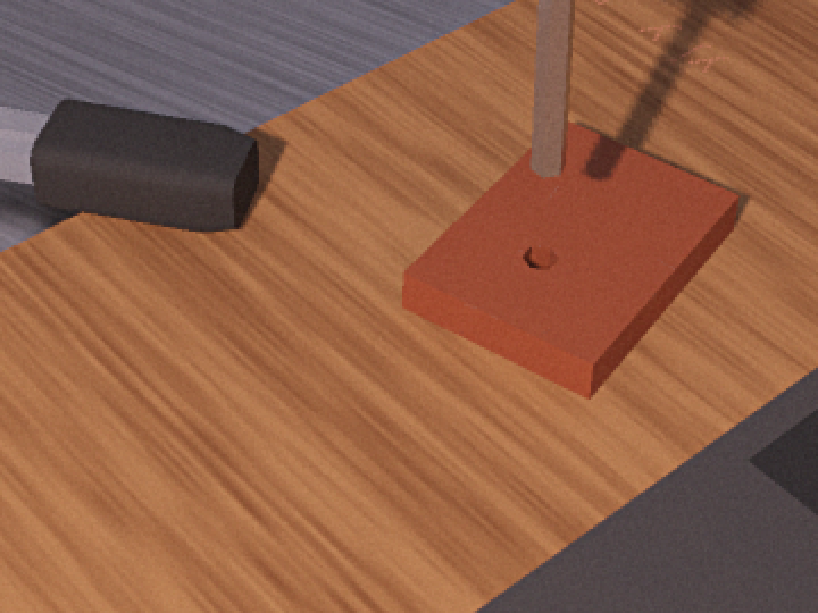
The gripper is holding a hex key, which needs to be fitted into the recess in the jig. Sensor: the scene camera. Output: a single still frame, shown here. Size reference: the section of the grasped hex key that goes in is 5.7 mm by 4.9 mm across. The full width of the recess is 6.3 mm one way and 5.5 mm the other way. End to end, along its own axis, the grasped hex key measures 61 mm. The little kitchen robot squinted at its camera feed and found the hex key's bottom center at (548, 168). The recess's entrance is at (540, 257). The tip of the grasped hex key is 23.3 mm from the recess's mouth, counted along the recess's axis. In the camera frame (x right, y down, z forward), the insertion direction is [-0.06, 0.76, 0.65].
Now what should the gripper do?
Twist the hex key 14° clockwise, as seen from its tail end. Move the hex key 4.0 mm away from the camera. Then slide it straight in.

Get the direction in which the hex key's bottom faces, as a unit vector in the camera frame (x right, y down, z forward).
[-0.04, 0.74, 0.67]

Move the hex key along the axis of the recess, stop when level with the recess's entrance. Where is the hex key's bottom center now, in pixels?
(539, 273)
